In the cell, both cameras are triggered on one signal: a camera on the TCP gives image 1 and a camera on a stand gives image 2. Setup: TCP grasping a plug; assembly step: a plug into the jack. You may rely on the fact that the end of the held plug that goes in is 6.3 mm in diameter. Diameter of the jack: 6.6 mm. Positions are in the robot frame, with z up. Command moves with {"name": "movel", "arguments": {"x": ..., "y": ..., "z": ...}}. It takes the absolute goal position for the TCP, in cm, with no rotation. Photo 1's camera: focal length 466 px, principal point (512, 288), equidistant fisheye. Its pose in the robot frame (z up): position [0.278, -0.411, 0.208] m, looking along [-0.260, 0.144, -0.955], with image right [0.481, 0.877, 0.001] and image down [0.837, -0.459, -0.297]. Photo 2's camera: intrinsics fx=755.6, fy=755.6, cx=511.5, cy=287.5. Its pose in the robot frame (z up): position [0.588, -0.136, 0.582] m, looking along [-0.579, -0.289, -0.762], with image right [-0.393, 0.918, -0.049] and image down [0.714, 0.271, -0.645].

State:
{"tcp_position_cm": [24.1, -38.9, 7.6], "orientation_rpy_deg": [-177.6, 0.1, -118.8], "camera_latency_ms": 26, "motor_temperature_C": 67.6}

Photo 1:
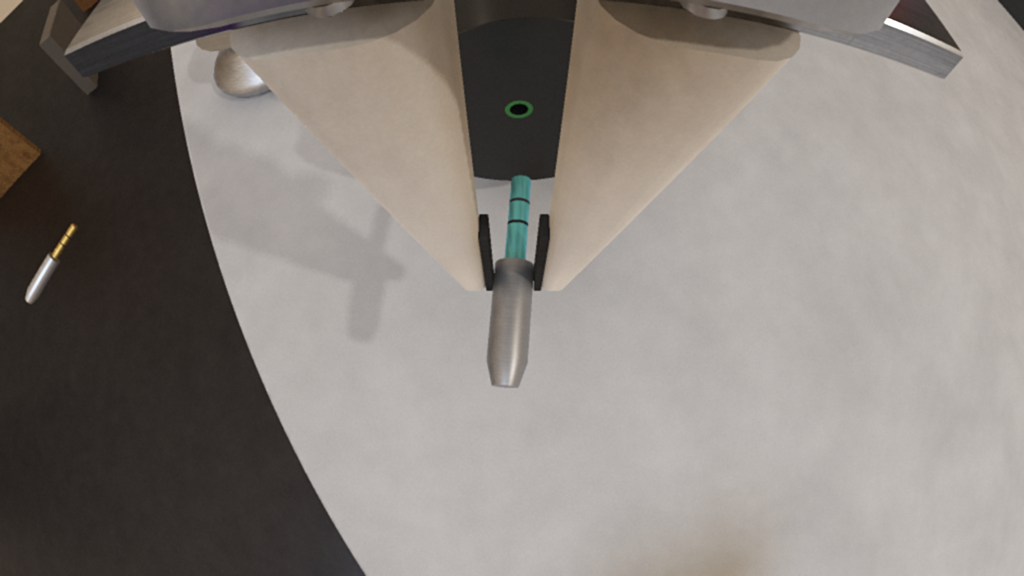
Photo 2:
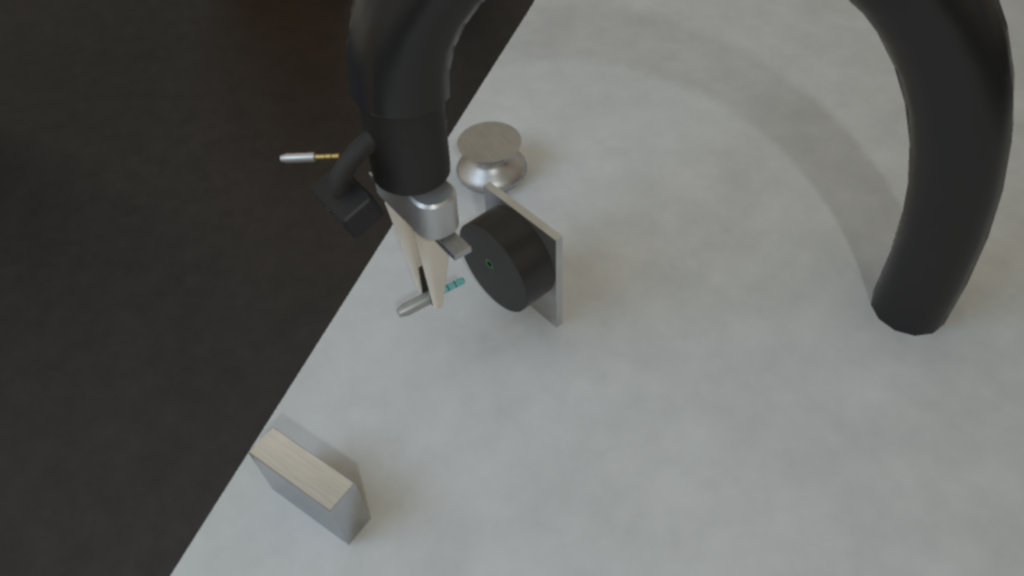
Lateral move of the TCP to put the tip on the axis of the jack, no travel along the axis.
{"name": "movel", "arguments": {"x": 24.1, "y": -38.8, "z": 7.6}}
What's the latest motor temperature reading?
67.6 C
